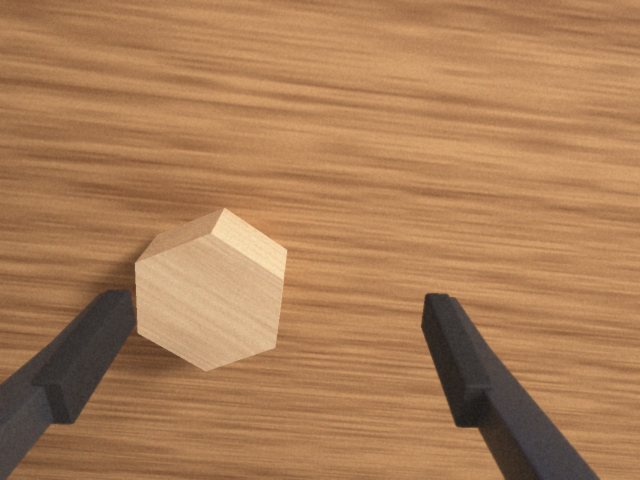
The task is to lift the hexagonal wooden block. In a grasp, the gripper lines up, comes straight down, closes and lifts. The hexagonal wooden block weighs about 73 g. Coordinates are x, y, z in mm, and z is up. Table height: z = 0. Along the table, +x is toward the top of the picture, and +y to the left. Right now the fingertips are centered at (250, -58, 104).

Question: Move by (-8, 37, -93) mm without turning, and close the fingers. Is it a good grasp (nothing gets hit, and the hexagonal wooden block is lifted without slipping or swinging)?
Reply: No.
